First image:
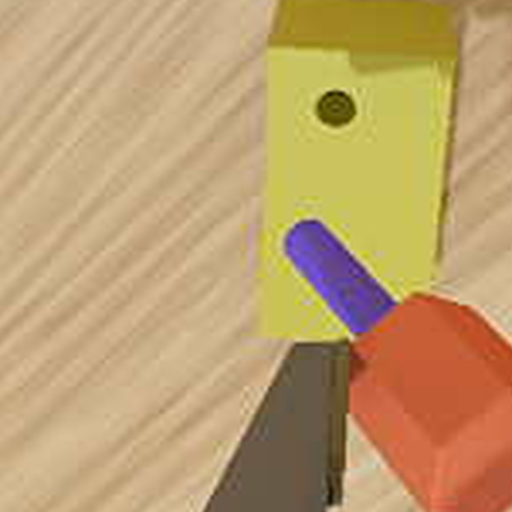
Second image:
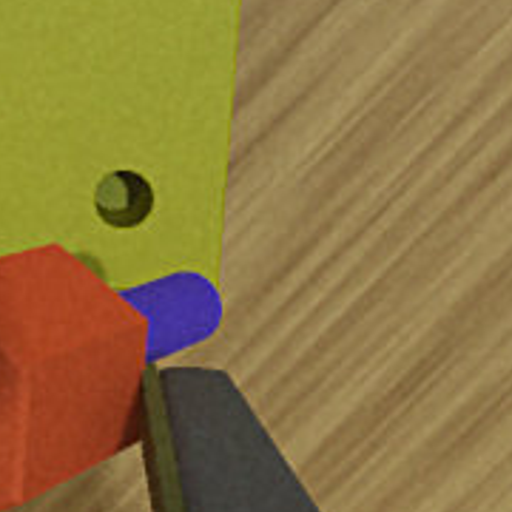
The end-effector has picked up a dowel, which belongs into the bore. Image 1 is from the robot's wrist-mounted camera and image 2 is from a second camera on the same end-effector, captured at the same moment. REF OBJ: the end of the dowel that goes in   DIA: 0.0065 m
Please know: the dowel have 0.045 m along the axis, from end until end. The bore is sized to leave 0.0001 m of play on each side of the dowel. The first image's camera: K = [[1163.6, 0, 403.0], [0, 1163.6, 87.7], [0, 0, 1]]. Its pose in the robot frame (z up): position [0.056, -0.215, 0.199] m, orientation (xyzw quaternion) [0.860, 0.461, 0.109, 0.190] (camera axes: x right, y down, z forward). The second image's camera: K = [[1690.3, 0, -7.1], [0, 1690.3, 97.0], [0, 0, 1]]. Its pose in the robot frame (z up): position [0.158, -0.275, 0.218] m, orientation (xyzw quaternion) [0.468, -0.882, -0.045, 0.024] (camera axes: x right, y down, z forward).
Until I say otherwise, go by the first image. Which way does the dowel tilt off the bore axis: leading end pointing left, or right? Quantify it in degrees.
30° left
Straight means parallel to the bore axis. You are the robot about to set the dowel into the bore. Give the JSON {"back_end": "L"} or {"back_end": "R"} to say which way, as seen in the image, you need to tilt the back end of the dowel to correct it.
{"back_end": "L"}
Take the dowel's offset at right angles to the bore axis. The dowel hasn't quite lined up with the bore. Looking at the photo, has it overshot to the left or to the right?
It has overshot to the left.
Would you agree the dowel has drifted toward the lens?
Yes
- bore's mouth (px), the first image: (336, 109)
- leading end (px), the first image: (304, 239)
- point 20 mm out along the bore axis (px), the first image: (330, 167)
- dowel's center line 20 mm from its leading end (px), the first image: (379, 324)
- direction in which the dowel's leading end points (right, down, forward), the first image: [-0.51, -0.41, 0.76]
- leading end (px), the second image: (188, 306)
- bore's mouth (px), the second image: (124, 199)
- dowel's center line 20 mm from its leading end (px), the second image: (87, 346)
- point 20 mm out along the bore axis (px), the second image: (139, 230)
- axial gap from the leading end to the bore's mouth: 4.4 cm
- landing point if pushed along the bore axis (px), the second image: (144, 221)
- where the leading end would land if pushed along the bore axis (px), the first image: (321, 95)
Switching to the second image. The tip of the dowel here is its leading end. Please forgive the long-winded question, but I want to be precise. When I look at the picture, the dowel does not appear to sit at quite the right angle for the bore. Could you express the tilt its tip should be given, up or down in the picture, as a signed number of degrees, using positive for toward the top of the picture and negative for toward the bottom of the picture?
+2°
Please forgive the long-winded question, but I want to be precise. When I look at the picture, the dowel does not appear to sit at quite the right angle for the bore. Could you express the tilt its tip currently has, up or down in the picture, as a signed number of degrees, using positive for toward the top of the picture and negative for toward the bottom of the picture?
-2°
